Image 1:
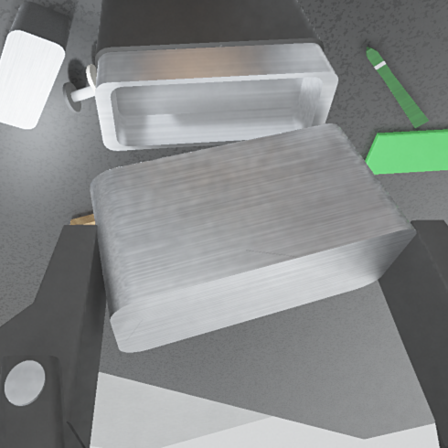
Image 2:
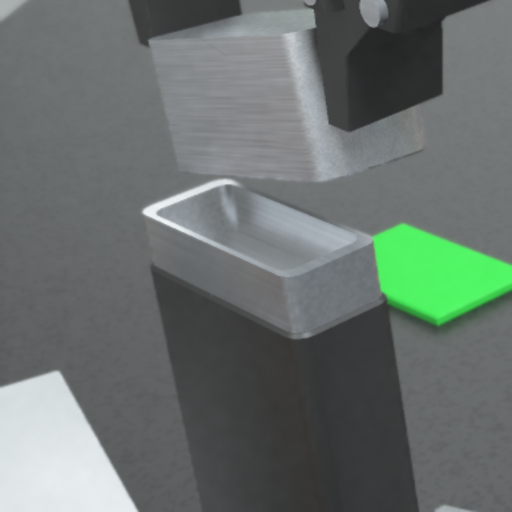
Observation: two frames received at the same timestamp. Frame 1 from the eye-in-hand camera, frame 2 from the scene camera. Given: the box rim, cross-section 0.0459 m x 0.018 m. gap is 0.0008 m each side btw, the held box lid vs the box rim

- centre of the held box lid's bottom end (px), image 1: (219, 179)
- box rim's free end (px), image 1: (216, 113)
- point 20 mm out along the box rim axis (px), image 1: (233, 195)
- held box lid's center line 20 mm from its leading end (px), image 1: (257, 273)
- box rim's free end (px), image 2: (253, 224)
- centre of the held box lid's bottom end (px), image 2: (298, 159)
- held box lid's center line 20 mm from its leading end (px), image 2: (272, 43)
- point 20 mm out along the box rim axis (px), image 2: (233, 112)
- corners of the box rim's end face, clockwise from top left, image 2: (137, 211), (223, 176), (380, 239), (288, 280)
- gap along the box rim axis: 8.0 mm
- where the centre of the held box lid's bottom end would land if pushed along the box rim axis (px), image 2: (305, 202)
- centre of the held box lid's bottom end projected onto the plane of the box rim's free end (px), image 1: (213, 151)
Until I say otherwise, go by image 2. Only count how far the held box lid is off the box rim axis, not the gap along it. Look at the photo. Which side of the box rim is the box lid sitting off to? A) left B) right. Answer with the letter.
B
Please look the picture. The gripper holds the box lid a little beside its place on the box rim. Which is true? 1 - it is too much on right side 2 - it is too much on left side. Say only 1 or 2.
1
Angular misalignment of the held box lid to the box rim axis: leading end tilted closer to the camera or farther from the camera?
closer
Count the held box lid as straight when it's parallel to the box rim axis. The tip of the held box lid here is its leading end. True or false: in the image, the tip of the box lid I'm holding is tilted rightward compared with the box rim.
True
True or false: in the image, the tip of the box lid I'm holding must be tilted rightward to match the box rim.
False
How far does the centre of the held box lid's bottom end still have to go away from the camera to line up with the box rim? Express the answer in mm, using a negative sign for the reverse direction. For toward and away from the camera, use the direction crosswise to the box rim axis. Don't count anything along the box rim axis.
-5.7
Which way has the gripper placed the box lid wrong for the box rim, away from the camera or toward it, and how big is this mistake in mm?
Away from the camera, 5.7 mm.
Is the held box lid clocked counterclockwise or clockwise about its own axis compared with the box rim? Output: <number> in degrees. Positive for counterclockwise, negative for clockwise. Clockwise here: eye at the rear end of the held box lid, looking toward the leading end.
0.1
